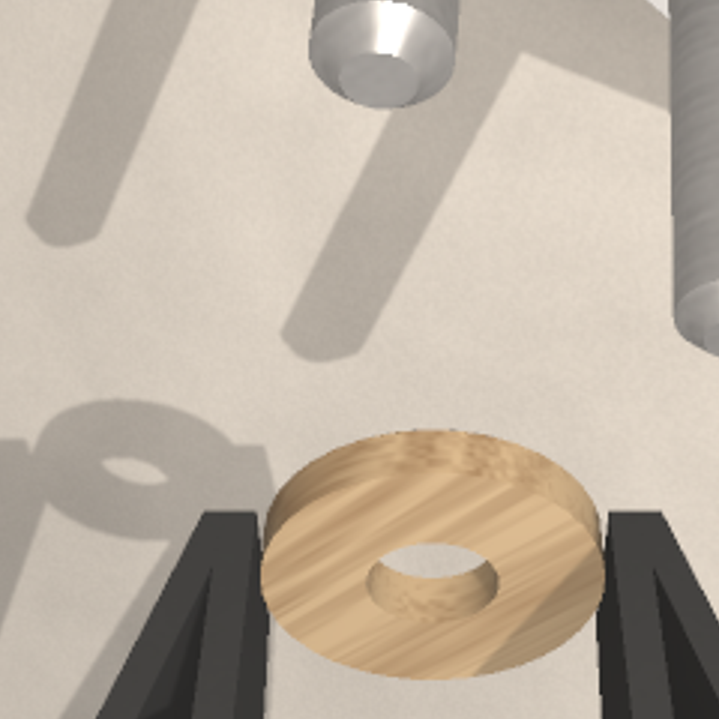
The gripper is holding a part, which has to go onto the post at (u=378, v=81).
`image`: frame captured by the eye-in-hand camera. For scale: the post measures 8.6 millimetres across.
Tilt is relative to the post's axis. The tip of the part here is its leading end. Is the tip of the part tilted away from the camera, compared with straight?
Yes

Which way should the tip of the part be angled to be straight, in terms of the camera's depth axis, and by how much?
Toward the camera, 8.5°

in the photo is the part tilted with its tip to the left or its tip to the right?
left

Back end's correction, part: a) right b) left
b

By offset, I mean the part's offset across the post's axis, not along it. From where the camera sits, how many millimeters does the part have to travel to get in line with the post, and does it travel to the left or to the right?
6.1 mm, to the left

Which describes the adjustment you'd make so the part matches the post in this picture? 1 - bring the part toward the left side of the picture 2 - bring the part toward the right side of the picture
1

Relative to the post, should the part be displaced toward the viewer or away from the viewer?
Toward the viewer

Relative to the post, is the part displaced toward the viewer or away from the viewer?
Away from the viewer
